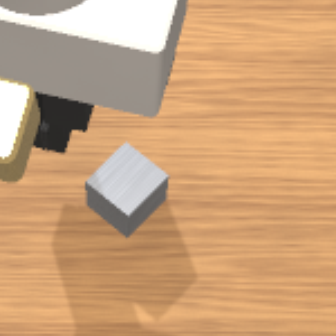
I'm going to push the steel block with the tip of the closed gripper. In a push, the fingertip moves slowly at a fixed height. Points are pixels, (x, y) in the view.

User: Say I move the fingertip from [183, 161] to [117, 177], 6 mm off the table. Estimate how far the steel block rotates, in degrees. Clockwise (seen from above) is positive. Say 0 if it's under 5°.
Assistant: -28
